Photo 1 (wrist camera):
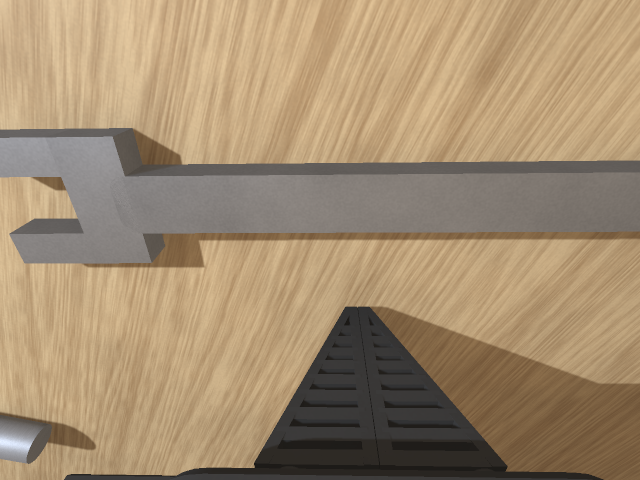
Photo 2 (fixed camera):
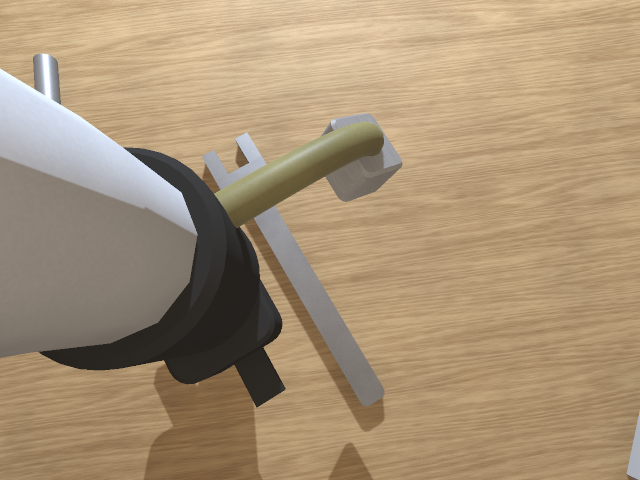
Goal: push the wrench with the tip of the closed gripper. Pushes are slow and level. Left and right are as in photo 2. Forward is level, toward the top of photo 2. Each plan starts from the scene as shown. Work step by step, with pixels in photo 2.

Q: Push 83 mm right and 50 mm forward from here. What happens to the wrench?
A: Center of mass: (288, 252)
Path: (236, 298) to (355, 228)
Looking along the push, its line passes 10 mm right of the center of mass.
Pushing on the right turns it counterclockwise.
Answer: It slides, and turns counterclockwise by about 30° (seen from above).

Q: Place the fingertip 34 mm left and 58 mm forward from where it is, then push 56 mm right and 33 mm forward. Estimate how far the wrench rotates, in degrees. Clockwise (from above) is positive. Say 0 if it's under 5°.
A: Center of mass: (288, 252)
Path: (194, 218) to (272, 175)
Looking along the push, its line passes 57 mm left of the center of mass.
Pushing on the left turns it clockwise.
Answer: 21

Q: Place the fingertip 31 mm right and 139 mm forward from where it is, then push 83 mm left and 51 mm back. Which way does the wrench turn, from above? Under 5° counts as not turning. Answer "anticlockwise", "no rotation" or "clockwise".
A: Center of mass: (288, 252)
Path: (285, 116) to (172, 178)
Looking along the push, its line passes 93 mm right of the center of mass.
Pushing on the right turns it counterclockwise.
Answer: anticlockwise

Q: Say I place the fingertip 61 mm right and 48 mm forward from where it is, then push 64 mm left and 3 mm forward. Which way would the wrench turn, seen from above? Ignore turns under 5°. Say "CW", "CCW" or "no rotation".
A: Center of mass: (288, 252)
Path: (324, 230) to (236, 226)
Looking along the push, its line passes 17 mm right of the center of mass.
Pushing on the right turns it counterclockwise.
Answer: CCW

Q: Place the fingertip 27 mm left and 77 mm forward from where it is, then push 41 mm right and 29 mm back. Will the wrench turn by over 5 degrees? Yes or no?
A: Center of mass: (288, 252)
Path: (205, 192) to (259, 230)
Looking along the push, its line passes 1 mm left of the center of mass.
That leaves almost no lever to turn it.
Answer: No

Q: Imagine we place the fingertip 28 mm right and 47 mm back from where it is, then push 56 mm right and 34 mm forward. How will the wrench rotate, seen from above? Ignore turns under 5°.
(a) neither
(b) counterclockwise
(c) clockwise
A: Center of mass: (288, 252)
Path: (274, 369) to (358, 318)
Looking along the push, its line passes 65 mm right of the center of mass.
Pushing on the right turns it counterclockwise.
Answer: b

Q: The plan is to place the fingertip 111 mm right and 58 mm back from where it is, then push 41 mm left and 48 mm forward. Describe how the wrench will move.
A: Center of mass: (288, 252)
Path: (401, 386) to (338, 312)
Looking along the push, its line passes 1 mm left of the center of mass.
That leaves almost no lever to turn it.
Answer: It slides along with almost no turn.
